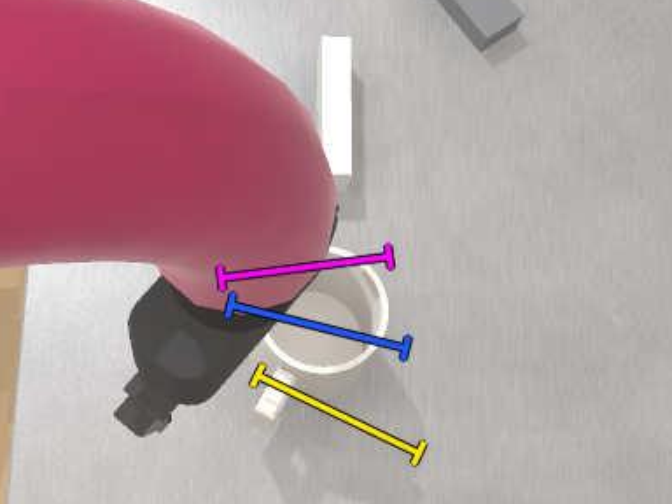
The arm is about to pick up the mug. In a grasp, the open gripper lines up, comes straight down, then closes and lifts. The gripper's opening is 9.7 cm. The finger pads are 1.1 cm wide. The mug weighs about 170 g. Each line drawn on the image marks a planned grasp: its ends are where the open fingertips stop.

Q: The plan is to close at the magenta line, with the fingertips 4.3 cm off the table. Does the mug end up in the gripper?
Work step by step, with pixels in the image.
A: Open fingertips: (221, 278) and (389, 256)
Way in: clear.
The fingers overlap it by 3.4 cm from their tips.
They only catch its edge, so the first finger pushes it aside.
Answer: No.
